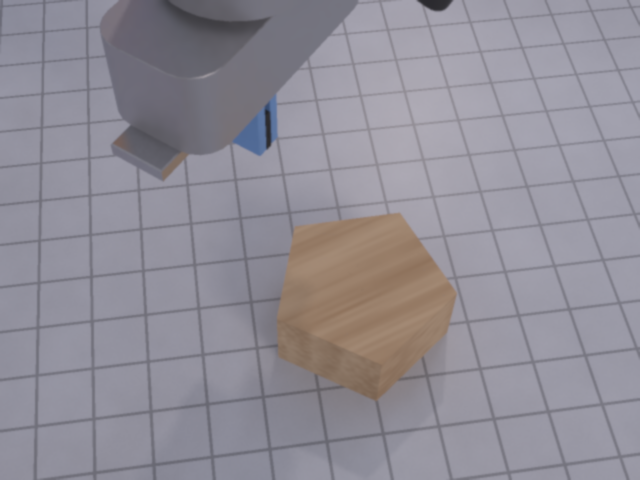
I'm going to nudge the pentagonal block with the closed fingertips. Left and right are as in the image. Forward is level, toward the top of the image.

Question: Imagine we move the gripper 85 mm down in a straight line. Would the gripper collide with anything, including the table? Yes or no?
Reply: Yes
